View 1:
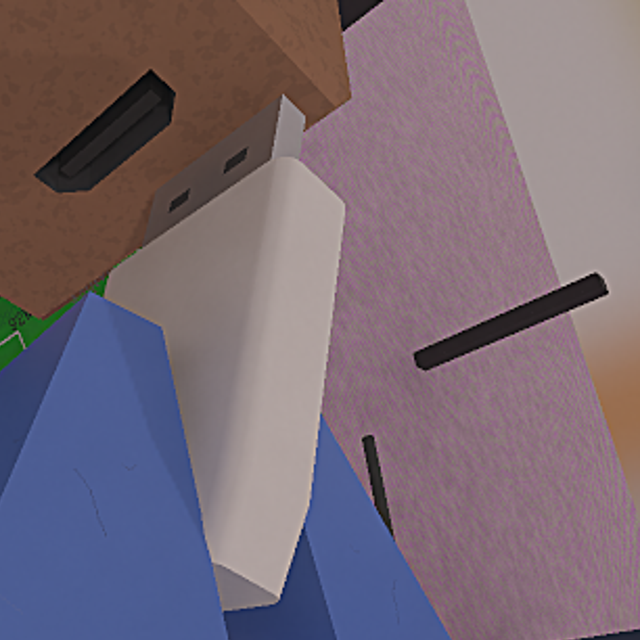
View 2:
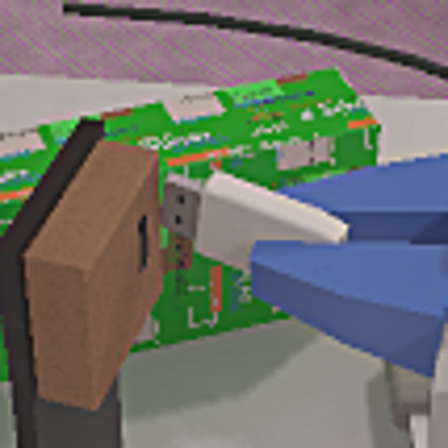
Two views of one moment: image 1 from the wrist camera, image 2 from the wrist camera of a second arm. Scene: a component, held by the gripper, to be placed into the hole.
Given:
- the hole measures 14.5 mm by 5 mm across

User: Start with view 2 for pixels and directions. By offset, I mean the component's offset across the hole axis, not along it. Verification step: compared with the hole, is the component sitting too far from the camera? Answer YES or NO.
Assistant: YES
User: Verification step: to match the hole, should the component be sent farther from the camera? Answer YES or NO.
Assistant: NO
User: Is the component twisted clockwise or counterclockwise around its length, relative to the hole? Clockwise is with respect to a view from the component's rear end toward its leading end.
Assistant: Counterclockwise
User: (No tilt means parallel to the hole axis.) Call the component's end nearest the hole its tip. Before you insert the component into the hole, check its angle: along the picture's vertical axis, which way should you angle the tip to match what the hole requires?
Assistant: Down
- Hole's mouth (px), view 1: (108, 142)
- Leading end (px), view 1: (233, 160)
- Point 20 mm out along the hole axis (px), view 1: (100, 326)
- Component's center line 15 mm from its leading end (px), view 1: (204, 301)
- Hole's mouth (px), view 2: (143, 241)
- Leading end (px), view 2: (166, 196)
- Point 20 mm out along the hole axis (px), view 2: (232, 259)
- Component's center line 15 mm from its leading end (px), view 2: (230, 221)
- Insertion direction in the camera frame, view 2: [-0.93, -0.22, 0.29]
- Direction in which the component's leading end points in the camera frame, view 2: [-0.88, -0.39, 0.27]
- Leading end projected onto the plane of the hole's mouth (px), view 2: (153, 194)
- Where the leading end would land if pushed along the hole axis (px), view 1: (231, 136)
